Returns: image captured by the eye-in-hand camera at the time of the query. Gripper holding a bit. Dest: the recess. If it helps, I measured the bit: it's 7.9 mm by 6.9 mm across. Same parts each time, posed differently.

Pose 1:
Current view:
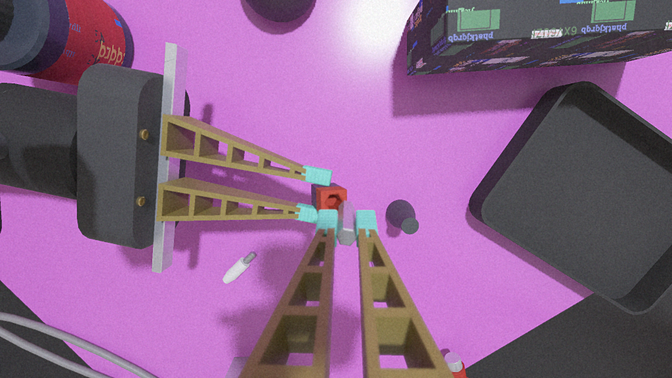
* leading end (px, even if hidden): (346, 207)
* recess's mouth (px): (334, 202)
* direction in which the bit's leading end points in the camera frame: [0.04, -0.28, 0.96]

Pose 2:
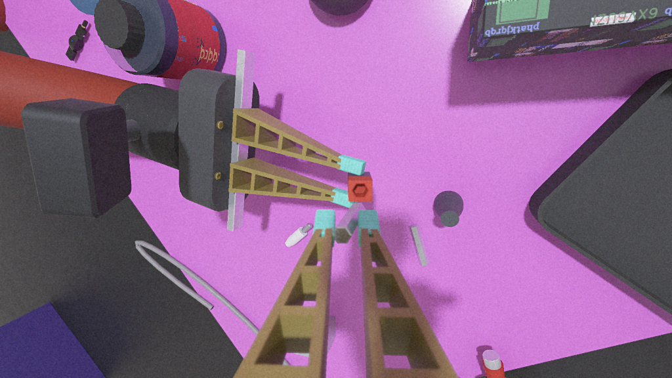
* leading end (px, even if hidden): (357, 209)
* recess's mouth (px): (360, 191)
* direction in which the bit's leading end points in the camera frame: [0.25, -0.23, 0.94]

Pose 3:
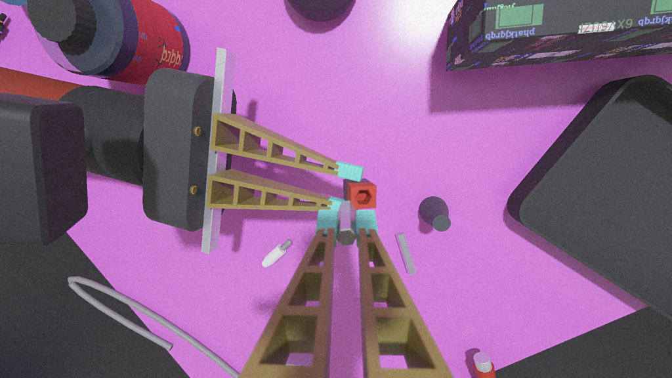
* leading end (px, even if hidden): (346, 207)
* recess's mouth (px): (363, 197)
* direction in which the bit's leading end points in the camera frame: [0.04, -0.28, 0.96]

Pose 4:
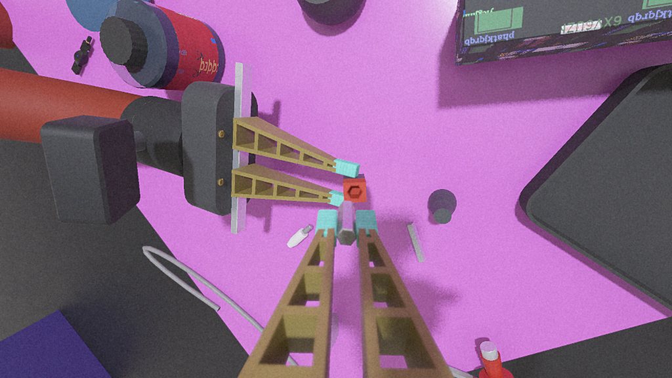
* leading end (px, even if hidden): (346, 207)
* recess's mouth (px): (354, 192)
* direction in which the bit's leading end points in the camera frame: [0.04, -0.28, 0.96]

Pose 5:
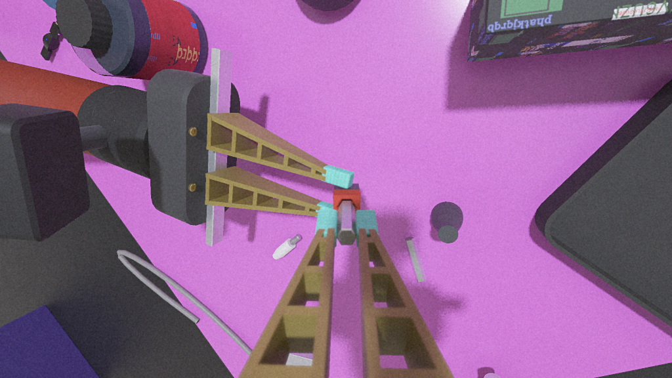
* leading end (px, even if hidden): (346, 207)
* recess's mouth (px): (346, 207)
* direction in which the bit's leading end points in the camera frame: [0.04, -0.28, 0.96]

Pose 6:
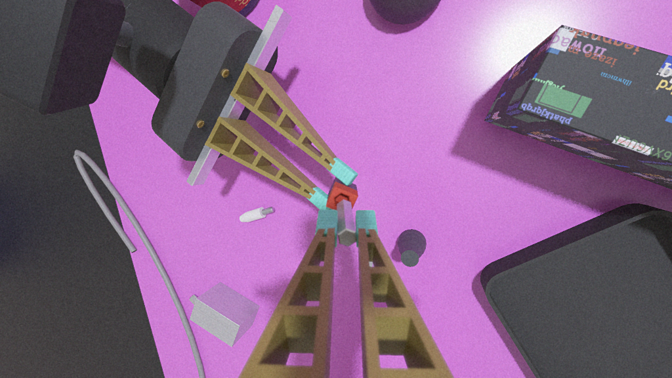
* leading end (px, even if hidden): (344, 206)
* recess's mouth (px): (342, 201)
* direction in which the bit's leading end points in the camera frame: [0.00, -0.29, 0.96]

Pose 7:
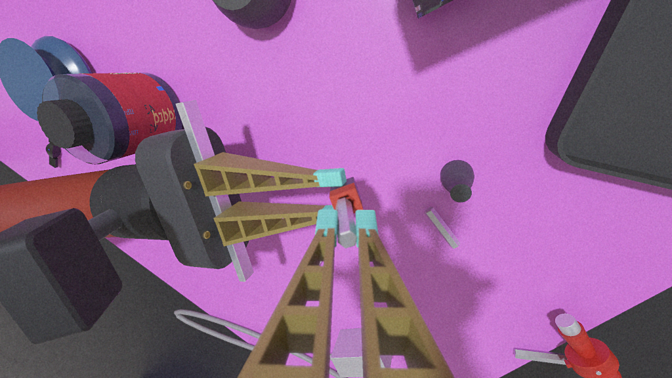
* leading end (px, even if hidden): (343, 204)
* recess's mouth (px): (346, 203)
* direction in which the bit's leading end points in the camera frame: [-0.02, -0.34, 0.94]

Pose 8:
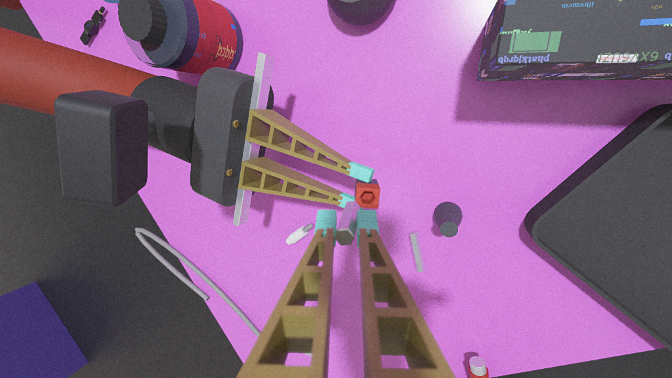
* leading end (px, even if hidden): (352, 207)
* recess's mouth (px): (367, 198)
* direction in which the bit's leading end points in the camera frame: [0.14, -0.28, 0.95]
